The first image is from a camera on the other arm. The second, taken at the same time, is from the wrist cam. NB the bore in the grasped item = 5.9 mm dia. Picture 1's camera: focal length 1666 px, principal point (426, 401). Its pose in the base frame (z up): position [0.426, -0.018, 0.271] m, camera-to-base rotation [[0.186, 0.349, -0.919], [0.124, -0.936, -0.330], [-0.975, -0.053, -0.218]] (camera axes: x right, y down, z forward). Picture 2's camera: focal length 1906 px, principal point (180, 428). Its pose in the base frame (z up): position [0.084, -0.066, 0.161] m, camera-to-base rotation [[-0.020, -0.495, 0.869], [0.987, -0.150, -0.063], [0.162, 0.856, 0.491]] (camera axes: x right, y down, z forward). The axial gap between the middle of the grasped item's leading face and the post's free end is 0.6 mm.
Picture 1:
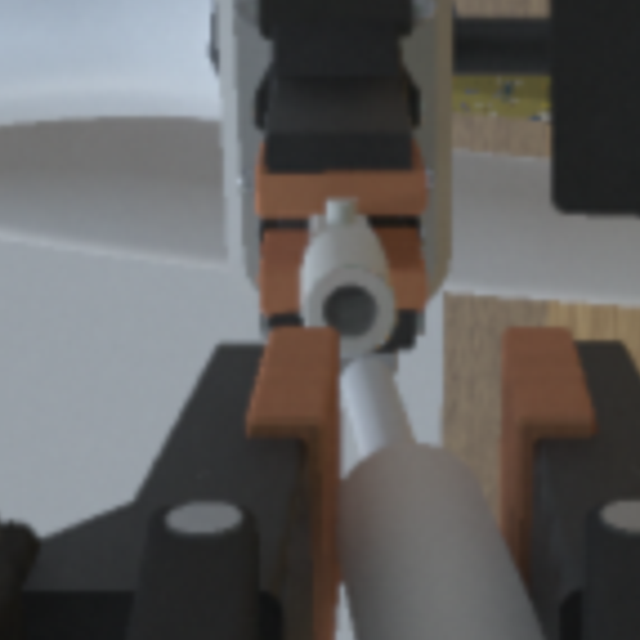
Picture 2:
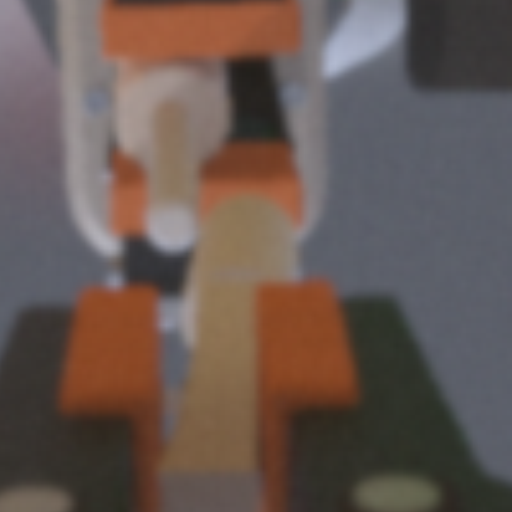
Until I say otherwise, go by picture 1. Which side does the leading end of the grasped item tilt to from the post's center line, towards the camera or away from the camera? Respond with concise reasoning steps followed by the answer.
Leading end at (350, 311)
50 mm back along its center line: (340, 230)
If it were straight, that would be at (315, 200)
The difference has a component of 35.9 px away from the camera
At about 7.31 px/mm, that's 35.9 / 7.31 = 4.9 mm
Its rear end leans asin(4.9 / 50) = 6° that way, so its leading end points towards the camera
Final answer: Towards
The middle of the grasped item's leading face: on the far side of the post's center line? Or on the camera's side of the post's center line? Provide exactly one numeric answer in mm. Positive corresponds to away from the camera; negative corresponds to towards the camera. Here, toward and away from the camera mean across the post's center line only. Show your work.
Picture 1: leading end at (350, 311), post at (367, 379)
Picture 2: leading end at (247, 241), post at (174, 226)
Let g be the gap along the axis, d the offset away from picture 1's camera, and s the offset to the right in picture 1
s ≈ 0.4 mm
In picture 1 it looks 7.3 mm out along the axis: 0.35 g - 0.94 d = 7.3
In picture 2 it looks 7.4 mm across the axis (right is positive): -0.97 d + 0.25 s = 7.4
Solving: g = 0.6 mm, d = -7.5 mm
Final answer: -7.5
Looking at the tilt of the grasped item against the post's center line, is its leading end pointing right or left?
Left
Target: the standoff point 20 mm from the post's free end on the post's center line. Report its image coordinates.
(349, 322)
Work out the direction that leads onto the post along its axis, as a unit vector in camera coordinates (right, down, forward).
[0.14, 0.35, -0.93]
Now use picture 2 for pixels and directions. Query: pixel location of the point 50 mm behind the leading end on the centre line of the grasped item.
(220, 437)
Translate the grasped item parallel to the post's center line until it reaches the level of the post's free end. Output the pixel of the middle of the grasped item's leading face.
(247, 238)
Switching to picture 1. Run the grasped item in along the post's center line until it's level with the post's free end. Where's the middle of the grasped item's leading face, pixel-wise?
(350, 313)
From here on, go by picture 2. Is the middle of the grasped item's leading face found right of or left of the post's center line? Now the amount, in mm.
Right, 7.3 mm
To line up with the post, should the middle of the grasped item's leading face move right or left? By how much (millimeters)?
Left, 7.3 mm
